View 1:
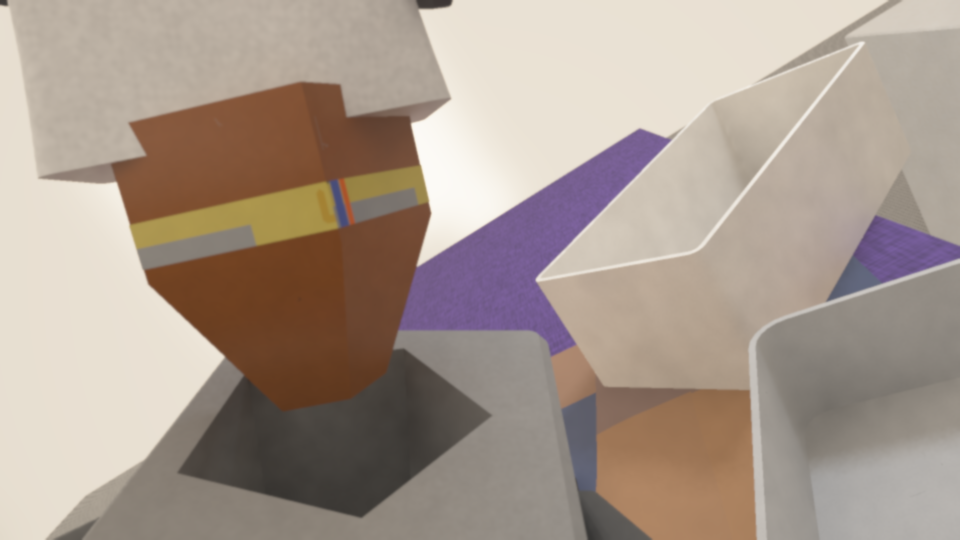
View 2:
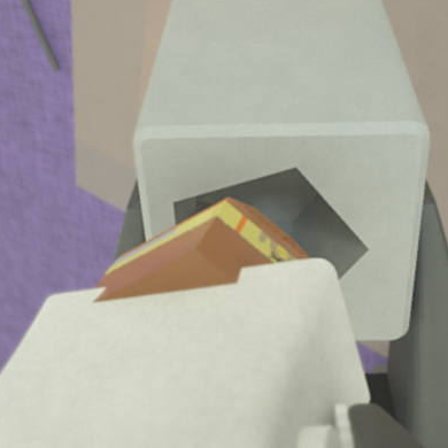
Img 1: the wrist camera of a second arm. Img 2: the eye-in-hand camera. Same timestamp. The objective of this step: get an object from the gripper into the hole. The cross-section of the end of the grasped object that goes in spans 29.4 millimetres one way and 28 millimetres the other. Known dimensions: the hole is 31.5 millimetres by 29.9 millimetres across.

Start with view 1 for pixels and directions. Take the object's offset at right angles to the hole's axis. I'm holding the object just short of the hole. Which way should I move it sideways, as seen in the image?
Right.
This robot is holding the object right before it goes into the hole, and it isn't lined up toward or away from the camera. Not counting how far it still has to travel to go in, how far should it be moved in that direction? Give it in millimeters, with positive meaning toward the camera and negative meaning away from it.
+3 mm
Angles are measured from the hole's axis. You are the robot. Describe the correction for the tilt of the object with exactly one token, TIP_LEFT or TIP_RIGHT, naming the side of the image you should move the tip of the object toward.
TIP_LEFT
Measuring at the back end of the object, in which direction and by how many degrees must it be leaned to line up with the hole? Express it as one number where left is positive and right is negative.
-8.8°
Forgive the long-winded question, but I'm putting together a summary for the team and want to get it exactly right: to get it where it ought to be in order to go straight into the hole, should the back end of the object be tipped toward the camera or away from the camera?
Toward
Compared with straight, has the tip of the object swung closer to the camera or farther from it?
closer
